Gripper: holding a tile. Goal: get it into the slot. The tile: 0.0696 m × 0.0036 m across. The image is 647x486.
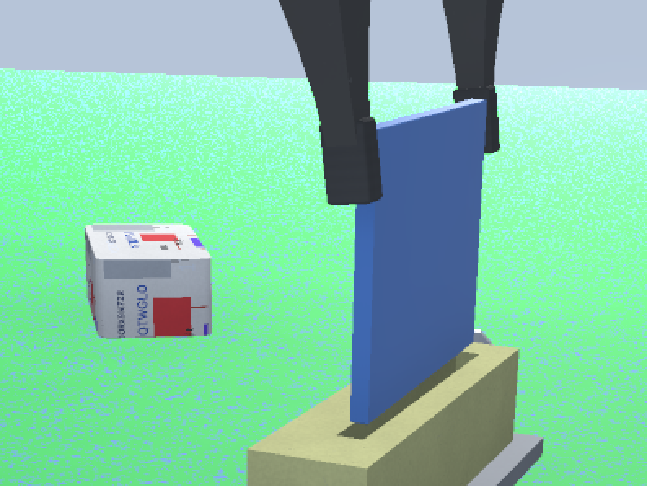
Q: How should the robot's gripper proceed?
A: It's lined up and straight, so slide it straight in.

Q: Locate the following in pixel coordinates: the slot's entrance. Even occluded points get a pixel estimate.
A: (415, 390)

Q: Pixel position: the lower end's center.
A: (417, 378)

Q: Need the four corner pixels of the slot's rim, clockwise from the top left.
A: (335, 435), (456, 351), (479, 354), (363, 439)

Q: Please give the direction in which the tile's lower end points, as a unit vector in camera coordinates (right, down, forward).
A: [-0.05, 0.93, 0.35]

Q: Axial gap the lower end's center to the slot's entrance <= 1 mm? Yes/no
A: no

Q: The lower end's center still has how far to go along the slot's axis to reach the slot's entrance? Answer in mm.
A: 2.7 mm

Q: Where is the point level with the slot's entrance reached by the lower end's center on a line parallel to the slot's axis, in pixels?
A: (417, 391)

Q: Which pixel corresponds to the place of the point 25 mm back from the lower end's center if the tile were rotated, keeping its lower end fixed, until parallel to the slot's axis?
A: (422, 260)
